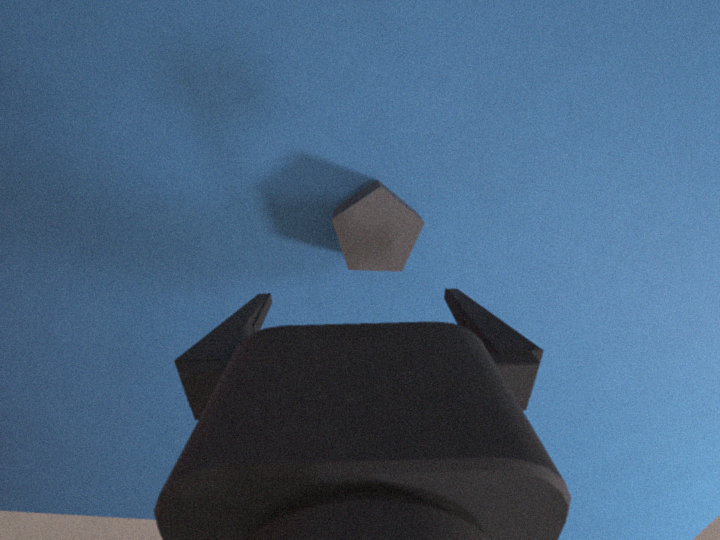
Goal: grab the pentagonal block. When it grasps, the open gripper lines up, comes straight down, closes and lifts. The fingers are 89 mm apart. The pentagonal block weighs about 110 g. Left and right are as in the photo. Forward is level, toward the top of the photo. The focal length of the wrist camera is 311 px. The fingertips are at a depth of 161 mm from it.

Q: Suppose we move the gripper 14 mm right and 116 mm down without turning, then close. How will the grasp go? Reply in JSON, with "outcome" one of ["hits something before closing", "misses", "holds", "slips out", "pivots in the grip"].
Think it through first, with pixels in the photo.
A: Open fingertips: [320, 229] and [424, 226]
Their height above the table: 15 mm
Way in: clear.
The fingers overlap it by 18 mm from their tips.
Width at the pads: 67 mm
Once gripped, the pads press on it about 20° from head-on.
Weight: about 110 g
Center of mass: [376, 229], 2 mm horizontally from the middle of where it's gripped
The pads can hold that.
Answer: {"outcome": "holds"}
